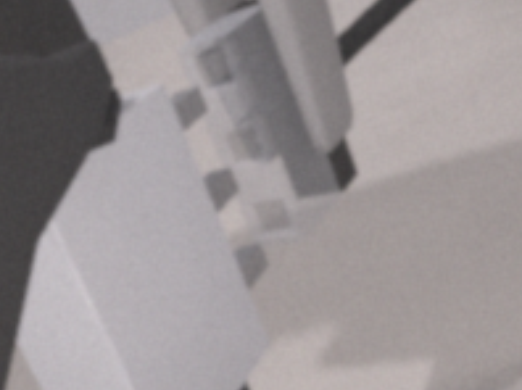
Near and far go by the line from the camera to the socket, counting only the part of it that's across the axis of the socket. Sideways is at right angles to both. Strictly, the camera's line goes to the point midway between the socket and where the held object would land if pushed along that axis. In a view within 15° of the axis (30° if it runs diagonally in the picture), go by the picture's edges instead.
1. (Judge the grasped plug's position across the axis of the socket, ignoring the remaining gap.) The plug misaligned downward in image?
Yes
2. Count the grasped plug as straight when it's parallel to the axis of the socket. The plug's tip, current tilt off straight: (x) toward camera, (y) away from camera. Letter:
y
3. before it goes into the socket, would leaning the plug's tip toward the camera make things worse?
no
